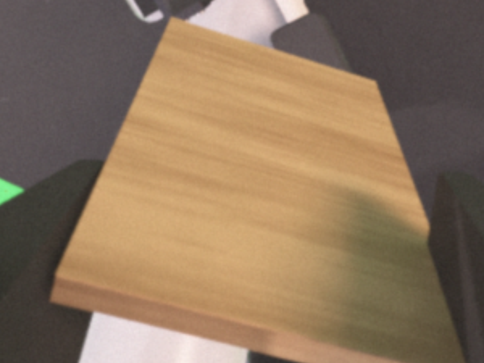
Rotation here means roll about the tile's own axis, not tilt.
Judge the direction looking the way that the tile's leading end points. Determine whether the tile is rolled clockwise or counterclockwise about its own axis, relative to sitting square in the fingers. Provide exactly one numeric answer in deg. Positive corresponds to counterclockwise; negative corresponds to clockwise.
-18
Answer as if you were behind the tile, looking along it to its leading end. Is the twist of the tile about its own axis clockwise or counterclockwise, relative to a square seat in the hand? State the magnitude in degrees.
18° clockwise
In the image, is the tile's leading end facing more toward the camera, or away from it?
Away
